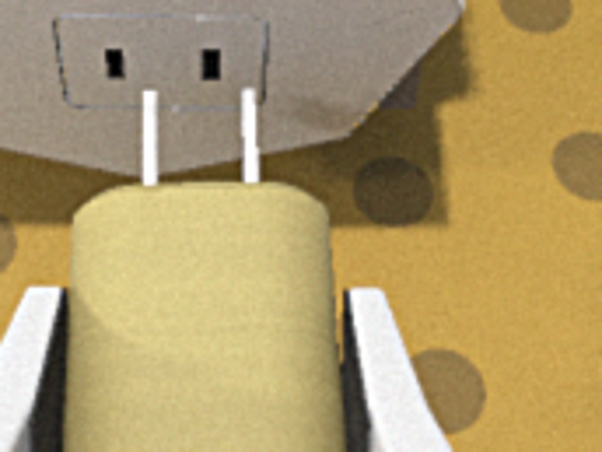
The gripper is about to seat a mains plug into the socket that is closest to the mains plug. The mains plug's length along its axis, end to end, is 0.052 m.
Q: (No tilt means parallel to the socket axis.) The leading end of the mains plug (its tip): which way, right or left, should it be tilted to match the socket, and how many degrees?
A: Right, 2°
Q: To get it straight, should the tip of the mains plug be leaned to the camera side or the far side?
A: Lean it 2° to the far side.
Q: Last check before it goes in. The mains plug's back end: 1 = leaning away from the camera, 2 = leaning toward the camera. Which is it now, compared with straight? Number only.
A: 1
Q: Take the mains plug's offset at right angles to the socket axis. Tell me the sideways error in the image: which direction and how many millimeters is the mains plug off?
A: Right, 5.0 mm
